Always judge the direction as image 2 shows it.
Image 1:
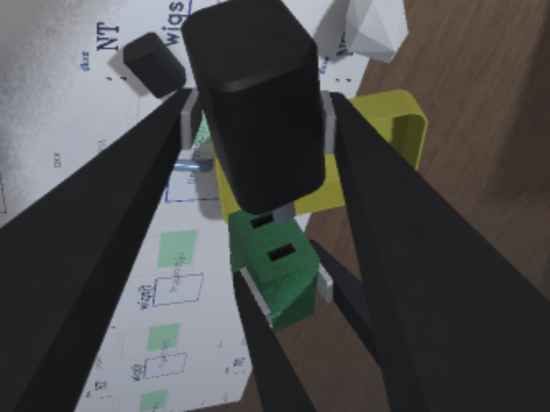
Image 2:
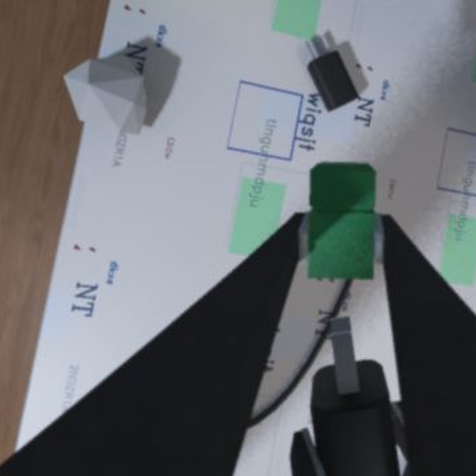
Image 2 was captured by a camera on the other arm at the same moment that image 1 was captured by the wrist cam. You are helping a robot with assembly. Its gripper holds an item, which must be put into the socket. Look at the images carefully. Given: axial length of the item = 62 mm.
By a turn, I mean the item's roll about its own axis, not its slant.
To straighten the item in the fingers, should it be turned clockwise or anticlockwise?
anticlockwise
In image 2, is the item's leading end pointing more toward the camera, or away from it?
toward
